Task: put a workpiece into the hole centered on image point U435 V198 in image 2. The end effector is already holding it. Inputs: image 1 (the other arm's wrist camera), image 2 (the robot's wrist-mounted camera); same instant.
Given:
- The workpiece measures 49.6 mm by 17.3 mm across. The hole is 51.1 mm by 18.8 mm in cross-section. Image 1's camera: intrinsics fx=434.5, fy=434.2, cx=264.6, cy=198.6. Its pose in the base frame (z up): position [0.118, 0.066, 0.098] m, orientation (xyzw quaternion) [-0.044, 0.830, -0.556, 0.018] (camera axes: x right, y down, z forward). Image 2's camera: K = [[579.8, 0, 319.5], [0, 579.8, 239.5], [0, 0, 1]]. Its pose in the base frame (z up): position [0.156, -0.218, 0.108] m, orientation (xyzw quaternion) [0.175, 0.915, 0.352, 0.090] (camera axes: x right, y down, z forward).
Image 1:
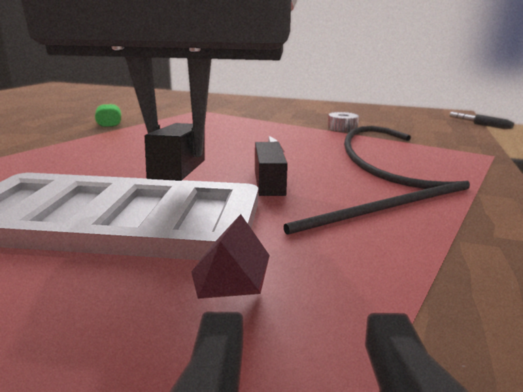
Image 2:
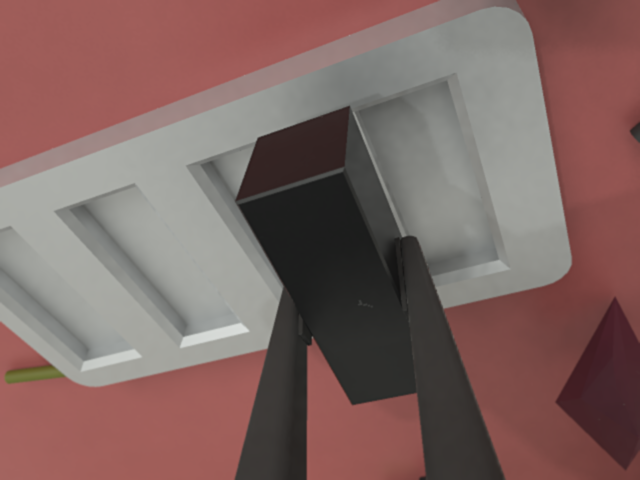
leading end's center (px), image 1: [178, 169]
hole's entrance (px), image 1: [203, 206]
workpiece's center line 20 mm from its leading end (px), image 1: [177, 131]
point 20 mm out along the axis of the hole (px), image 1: [201, 170]
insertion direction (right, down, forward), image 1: [-0.02, 0.92, 0.38]
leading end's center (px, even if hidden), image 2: [352, 231]
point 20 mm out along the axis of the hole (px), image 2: [445, 263]
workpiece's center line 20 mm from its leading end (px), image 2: [349, 301]
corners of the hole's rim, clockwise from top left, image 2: [354, 117], [448, 85], [500, 265], [425, 284]
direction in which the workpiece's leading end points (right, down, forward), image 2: [0.08, -0.60, 0.80]
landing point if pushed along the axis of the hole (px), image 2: [352, 181]
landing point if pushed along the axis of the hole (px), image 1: [180, 197]
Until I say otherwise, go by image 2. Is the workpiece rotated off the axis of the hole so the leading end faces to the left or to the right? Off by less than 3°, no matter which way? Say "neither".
neither
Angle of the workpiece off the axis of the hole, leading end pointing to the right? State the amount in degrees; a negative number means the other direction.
1.2
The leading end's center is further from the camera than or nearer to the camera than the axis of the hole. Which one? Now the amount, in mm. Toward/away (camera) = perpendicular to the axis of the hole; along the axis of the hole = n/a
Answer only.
nearer, 7.1 mm
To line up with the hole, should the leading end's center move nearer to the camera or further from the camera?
further
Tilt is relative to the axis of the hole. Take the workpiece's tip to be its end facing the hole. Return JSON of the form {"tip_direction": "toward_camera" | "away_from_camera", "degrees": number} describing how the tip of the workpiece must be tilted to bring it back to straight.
{"tip_direction": "toward_camera", "degrees": 5.9}
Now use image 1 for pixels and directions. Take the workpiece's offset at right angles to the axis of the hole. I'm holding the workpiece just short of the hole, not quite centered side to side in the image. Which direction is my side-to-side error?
Leftward.
